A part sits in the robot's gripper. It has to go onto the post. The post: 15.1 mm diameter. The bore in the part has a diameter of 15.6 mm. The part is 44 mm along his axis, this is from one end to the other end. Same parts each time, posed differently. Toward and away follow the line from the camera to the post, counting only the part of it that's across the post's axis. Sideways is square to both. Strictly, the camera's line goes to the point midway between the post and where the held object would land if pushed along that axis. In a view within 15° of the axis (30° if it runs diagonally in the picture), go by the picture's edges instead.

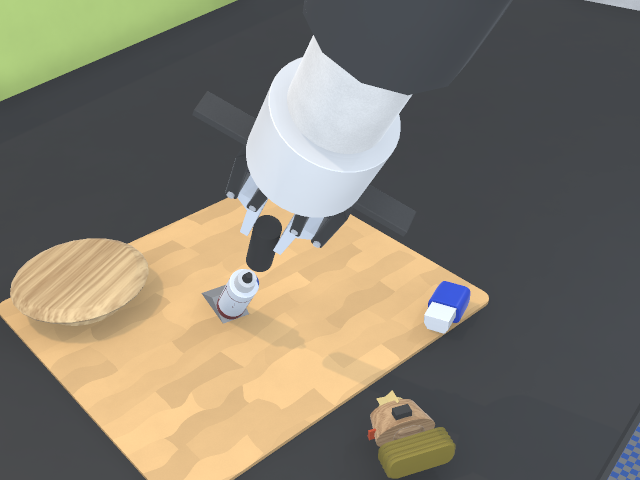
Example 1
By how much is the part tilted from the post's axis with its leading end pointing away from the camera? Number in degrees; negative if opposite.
-4.7
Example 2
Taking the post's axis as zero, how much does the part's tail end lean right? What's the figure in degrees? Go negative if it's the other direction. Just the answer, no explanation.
-7.8

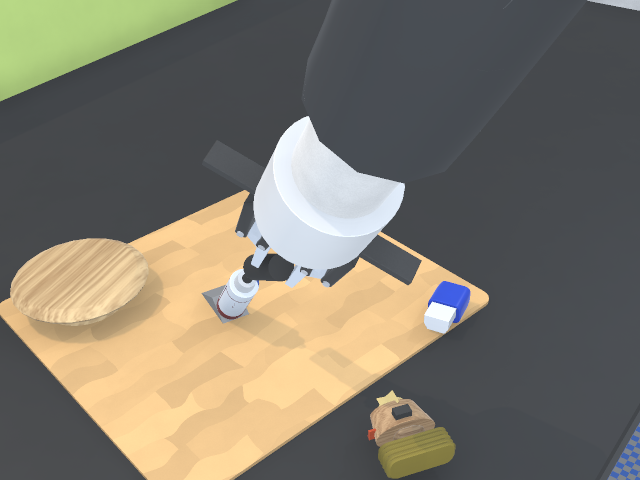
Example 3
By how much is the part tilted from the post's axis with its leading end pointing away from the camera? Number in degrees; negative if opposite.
11.1
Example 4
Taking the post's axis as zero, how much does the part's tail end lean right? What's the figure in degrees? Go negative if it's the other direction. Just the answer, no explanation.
18.7

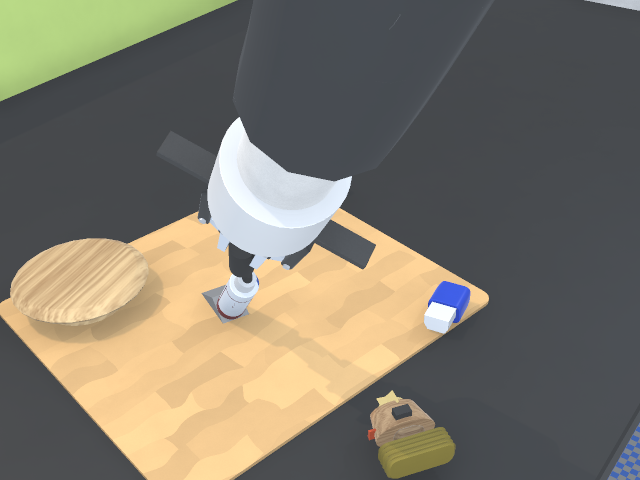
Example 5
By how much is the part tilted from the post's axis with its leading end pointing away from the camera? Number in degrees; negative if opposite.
7.8
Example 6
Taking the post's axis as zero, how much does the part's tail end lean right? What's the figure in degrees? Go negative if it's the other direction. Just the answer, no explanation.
-7.5

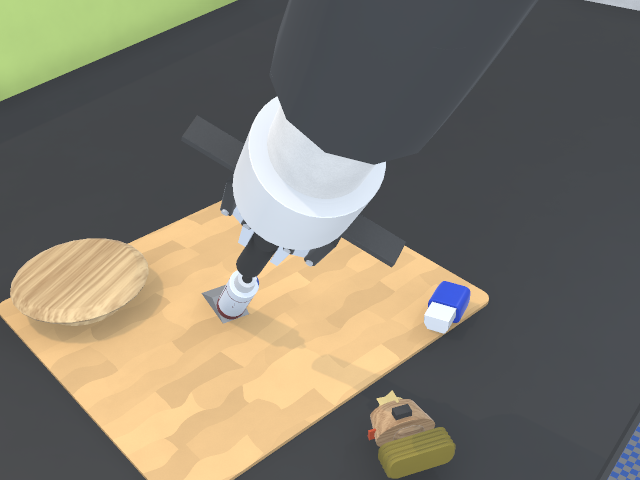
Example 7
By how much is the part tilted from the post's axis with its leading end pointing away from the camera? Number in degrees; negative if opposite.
-4.5
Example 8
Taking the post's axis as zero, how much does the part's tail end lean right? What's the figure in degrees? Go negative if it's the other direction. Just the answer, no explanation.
1.8

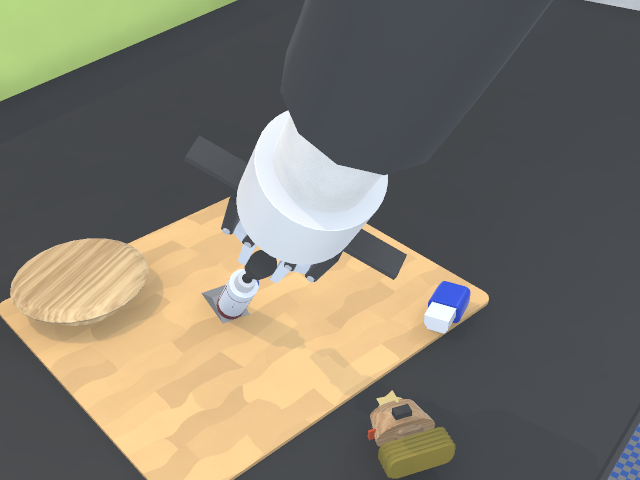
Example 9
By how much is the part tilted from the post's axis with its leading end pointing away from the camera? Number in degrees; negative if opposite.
18.3

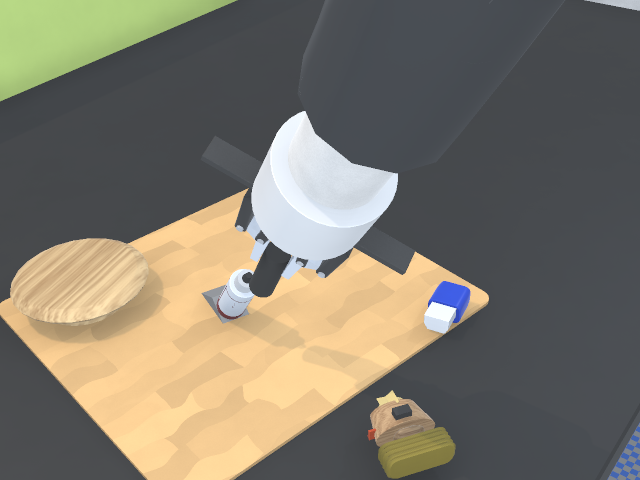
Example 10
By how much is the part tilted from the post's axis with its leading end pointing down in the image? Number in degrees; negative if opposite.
13.4
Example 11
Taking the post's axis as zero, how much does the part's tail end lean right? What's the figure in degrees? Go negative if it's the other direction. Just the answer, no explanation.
2.6

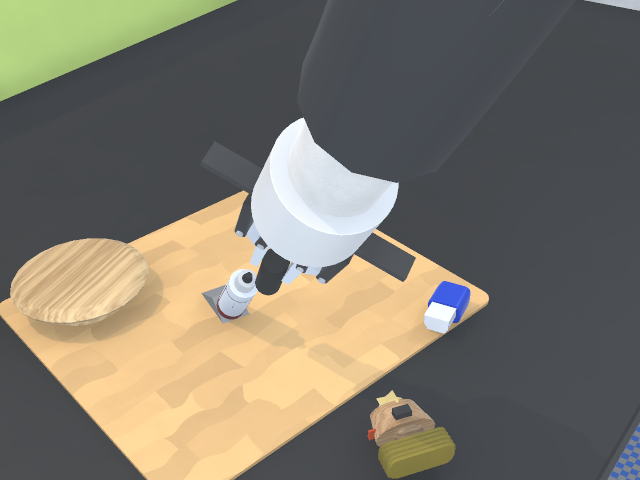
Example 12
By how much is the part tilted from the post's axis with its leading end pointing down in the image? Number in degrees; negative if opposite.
1.1
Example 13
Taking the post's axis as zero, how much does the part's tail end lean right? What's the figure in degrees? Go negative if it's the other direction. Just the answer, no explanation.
-5.1
